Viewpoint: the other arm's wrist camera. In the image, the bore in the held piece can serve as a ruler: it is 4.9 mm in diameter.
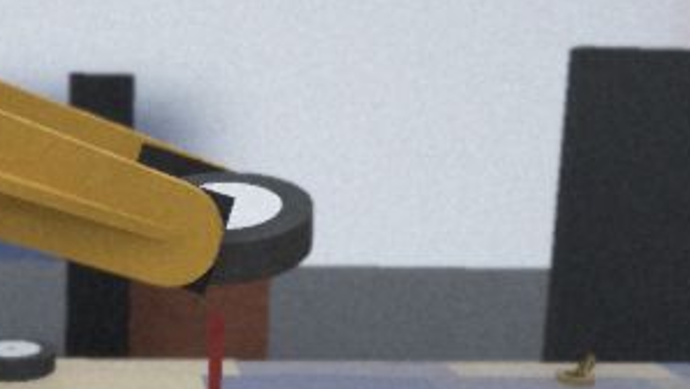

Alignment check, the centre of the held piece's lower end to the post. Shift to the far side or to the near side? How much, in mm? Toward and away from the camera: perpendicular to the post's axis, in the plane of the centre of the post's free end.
Unclear from this view: somewhere between 7.0 mm to the near side and 4.0 mm to the far side. A closer look or another angle would help.
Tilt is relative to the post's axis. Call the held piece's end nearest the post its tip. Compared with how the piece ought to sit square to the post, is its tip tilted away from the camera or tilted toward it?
Away from the camera
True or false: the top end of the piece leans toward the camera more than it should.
True
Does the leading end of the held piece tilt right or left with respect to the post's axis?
Right
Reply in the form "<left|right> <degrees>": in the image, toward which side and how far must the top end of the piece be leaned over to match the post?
right 3
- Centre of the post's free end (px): (217, 312)
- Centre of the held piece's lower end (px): (224, 245)
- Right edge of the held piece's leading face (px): (312, 243)
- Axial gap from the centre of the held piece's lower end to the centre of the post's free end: 17.4 mm
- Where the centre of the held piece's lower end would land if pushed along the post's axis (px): (222, 313)
